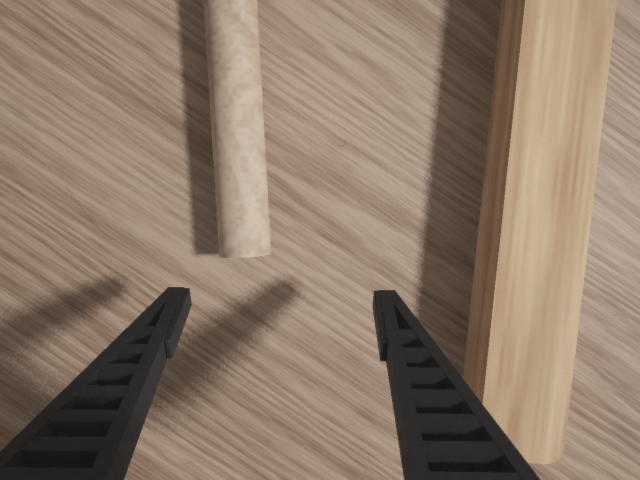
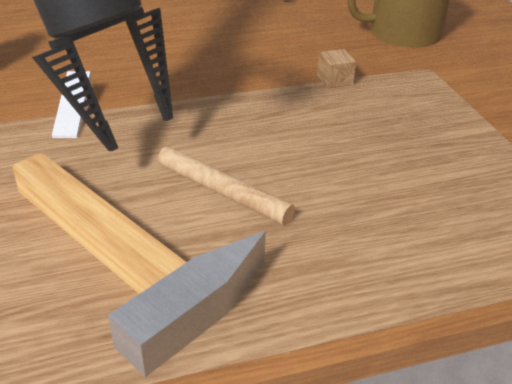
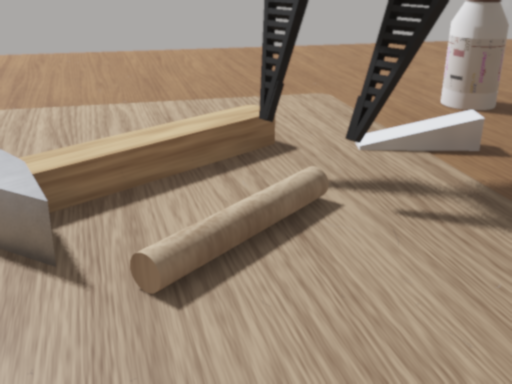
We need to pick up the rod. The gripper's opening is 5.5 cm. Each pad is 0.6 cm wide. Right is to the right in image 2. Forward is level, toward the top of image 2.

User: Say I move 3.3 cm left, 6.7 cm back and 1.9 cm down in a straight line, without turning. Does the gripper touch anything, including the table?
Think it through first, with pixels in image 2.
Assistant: Path of the gripper's tip: (142, 134) to (89, 201)
Height above the table: 3.4 cm to 1.5 cm
After 3.7 cm, a finger hits the hammer at (82, 183).
Answer: Yes.
